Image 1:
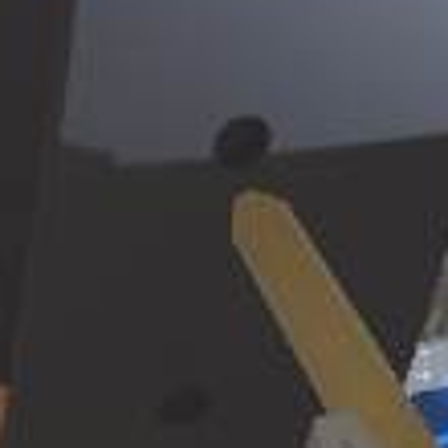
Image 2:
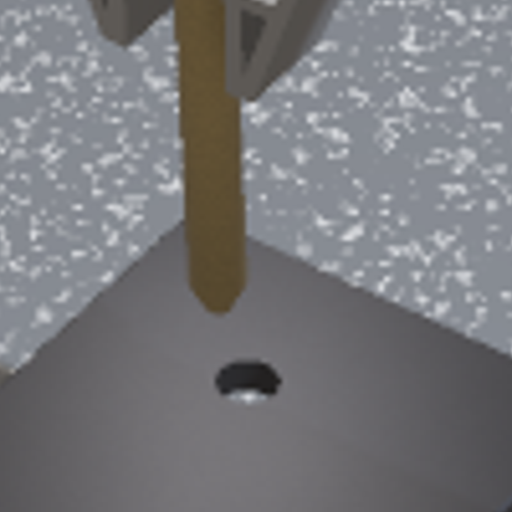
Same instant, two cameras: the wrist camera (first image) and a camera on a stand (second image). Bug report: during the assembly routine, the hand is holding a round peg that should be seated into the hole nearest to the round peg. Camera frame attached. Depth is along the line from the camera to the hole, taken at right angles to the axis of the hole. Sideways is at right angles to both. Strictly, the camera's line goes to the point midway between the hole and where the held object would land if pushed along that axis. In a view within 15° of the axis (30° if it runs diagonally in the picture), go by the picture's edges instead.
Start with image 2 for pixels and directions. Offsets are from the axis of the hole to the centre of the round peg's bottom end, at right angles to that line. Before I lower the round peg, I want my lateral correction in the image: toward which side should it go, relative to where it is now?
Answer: The right.

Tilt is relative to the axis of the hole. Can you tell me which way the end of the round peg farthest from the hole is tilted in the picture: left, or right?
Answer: Left

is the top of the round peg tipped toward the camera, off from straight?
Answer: yes

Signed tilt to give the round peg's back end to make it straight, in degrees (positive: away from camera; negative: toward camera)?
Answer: +4°

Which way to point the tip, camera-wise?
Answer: Toward the camera.
